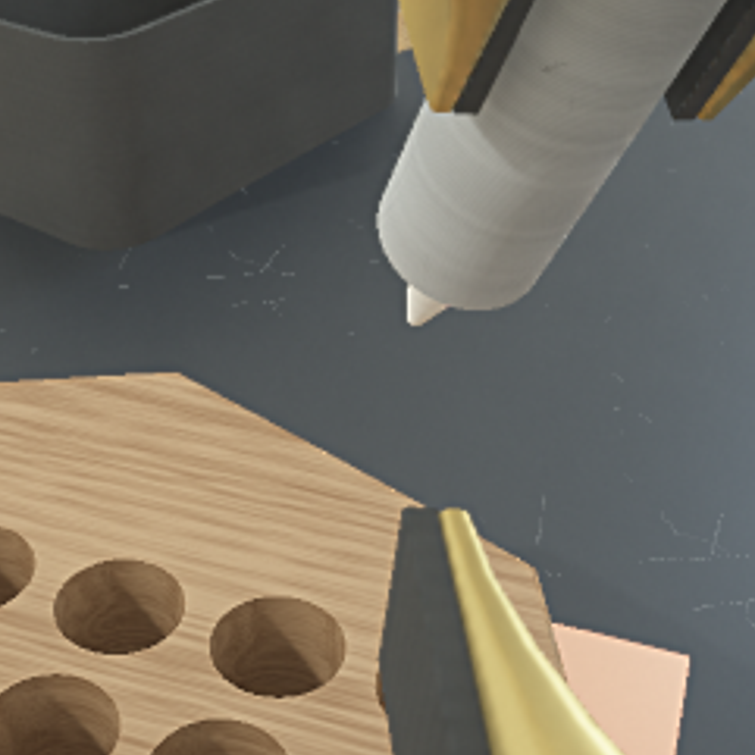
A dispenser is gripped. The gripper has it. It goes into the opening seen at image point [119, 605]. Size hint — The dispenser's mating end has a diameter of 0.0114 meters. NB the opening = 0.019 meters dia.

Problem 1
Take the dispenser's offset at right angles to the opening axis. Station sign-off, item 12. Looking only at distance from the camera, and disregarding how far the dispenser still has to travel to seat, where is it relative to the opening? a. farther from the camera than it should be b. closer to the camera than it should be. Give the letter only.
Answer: a
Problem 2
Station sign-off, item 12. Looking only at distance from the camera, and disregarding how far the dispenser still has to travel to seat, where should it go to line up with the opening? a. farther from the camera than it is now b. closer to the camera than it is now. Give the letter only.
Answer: b
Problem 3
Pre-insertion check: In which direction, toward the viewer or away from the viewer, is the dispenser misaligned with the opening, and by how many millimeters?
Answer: Away from the viewer, 6 mm
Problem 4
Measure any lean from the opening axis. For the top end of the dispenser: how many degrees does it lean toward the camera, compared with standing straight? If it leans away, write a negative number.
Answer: +28°
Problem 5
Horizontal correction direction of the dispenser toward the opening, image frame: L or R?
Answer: L
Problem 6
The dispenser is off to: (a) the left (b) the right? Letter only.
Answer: b
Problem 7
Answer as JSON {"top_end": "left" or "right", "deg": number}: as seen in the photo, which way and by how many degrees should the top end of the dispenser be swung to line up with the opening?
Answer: {"top_end": "left", "deg": 9}
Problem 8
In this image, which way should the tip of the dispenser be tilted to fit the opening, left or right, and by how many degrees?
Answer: Right, 9 degrees
